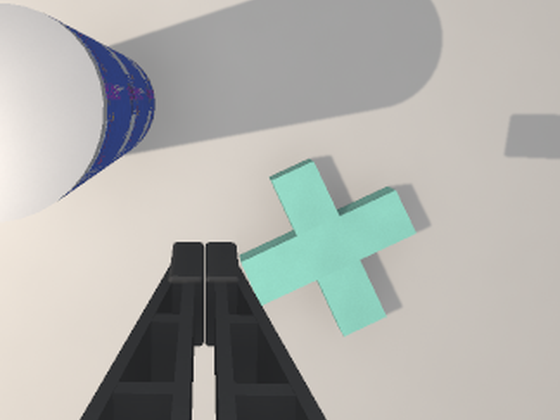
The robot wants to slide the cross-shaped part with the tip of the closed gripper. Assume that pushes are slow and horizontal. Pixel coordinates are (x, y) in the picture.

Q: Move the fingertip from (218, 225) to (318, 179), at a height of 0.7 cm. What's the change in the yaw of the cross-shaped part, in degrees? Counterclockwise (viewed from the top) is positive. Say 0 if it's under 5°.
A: -34
